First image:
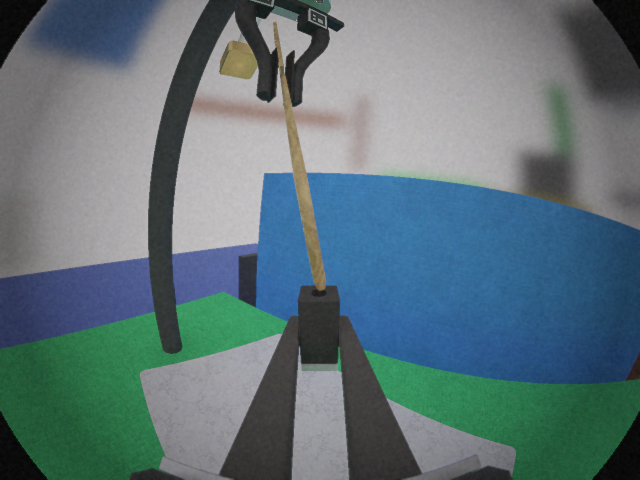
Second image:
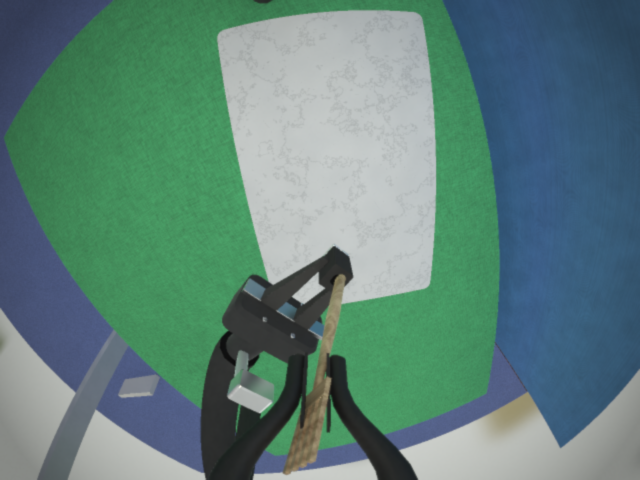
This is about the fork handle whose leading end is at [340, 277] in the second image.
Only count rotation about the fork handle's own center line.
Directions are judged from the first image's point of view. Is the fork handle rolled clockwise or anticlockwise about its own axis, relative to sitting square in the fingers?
Clockwise
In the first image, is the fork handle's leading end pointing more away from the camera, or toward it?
Away
